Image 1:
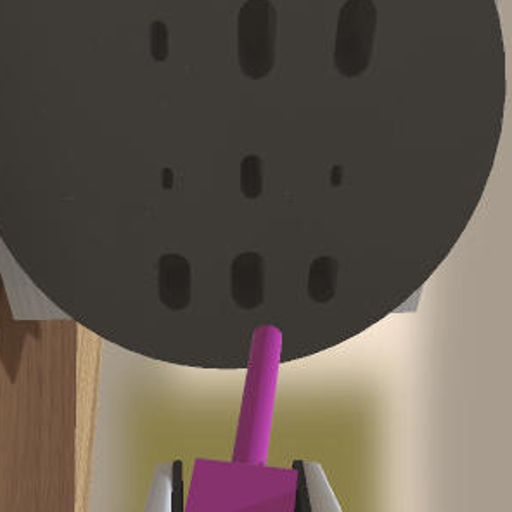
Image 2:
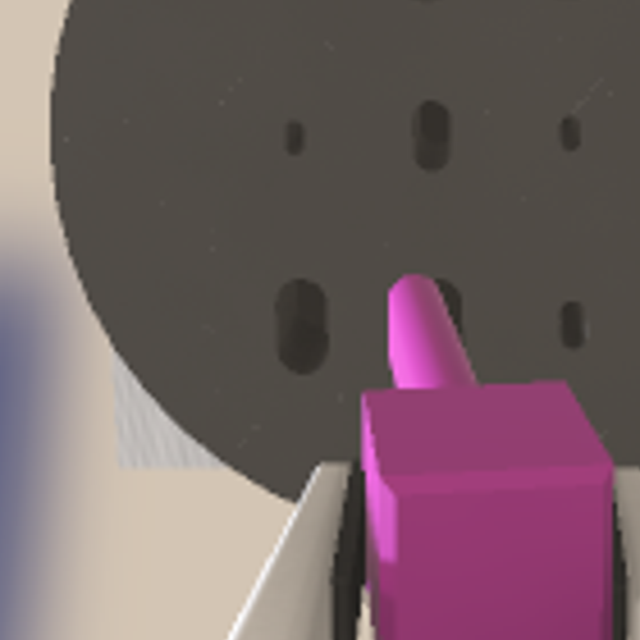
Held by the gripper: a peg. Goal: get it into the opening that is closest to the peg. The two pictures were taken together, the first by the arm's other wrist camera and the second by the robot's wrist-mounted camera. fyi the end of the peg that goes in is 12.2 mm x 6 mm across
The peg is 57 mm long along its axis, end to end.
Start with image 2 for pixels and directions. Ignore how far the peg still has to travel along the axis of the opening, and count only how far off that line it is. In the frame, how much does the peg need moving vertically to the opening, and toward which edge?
5.8 mm, toward the top edge
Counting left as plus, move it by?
1.6 mm
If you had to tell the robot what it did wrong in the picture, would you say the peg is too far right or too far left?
I'd say it's too far right.
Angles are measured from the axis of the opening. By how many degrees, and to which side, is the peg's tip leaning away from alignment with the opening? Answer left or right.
9 degrees, left
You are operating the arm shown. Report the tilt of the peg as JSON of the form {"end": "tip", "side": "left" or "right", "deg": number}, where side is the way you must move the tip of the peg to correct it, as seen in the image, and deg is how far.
{"end": "tip", "side": "right", "deg": 9}
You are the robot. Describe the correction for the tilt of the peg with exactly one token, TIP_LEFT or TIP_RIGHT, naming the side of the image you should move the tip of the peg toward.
TIP_RIGHT
